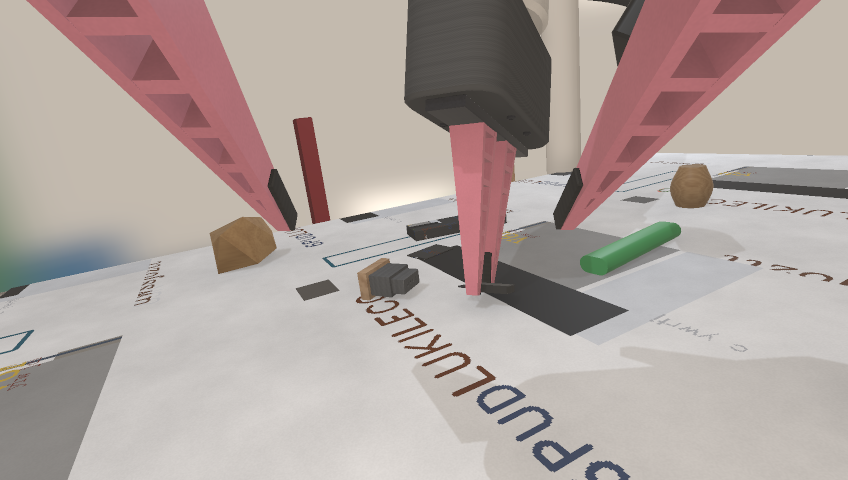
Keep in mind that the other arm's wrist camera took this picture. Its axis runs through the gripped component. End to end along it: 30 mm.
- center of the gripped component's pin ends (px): x=462, y=285
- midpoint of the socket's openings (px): x=411, y=281
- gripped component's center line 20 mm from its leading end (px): x=493, y=288
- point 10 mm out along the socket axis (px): x=425, y=282
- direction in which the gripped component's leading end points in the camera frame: [-0.88, -0.01, 0.47]
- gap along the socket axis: 35.2 mm
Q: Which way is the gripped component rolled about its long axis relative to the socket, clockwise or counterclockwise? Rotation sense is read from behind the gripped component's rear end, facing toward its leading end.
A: clockwise
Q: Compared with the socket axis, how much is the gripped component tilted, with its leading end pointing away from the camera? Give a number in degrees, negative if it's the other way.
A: 0
